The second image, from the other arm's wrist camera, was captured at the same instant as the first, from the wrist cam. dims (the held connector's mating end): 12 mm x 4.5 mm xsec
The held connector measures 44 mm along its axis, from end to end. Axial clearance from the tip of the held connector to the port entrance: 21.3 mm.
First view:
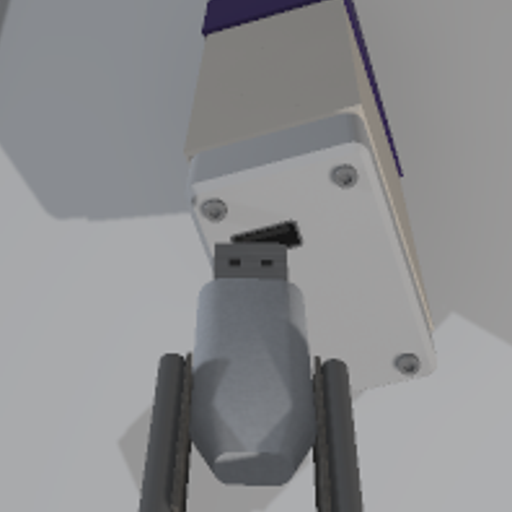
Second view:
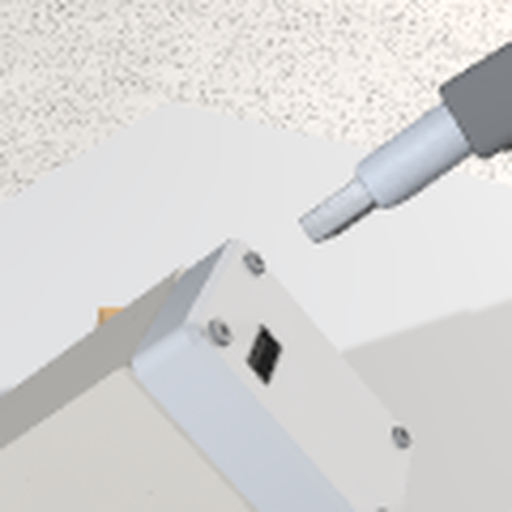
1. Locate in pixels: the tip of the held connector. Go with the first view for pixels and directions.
(250, 254)
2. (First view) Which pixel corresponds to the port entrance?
(266, 240)
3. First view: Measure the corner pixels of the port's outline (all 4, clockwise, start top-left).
(232, 237), (293, 222), (301, 243), (240, 258)
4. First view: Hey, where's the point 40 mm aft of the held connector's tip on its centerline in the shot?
(253, 442)
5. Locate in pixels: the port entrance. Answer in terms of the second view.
(264, 354)
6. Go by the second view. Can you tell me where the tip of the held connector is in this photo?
(318, 228)
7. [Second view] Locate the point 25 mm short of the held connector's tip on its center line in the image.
(446, 136)
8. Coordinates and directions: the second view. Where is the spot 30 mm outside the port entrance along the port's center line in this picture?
(409, 261)
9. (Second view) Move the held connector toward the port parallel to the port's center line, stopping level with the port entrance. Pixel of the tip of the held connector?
(219, 296)
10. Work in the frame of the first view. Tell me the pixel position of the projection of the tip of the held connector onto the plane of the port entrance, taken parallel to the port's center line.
(253, 185)
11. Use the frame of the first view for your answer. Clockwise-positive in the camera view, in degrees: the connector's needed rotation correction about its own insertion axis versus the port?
-19°
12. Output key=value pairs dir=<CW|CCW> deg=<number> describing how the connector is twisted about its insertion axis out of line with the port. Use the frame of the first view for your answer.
dir=CW deg=19
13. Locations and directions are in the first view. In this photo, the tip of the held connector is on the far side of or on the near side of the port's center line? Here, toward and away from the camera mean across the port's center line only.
near side
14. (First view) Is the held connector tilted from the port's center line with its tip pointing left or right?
left
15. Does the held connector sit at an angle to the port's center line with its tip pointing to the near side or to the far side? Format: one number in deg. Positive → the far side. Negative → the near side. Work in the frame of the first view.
1
